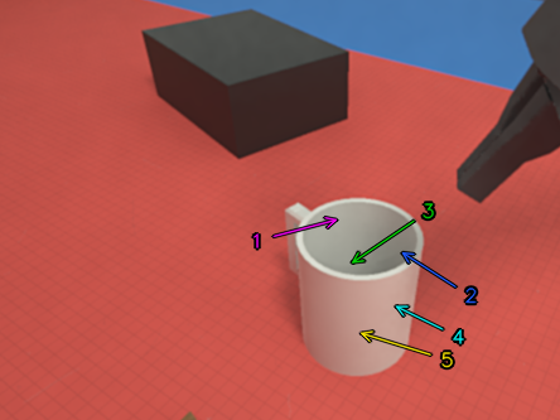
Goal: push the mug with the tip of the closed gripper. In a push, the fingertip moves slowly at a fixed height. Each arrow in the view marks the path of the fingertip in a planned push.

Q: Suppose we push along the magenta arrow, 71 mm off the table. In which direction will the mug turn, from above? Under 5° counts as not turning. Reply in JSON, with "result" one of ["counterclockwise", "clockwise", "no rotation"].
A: {"result": "clockwise"}
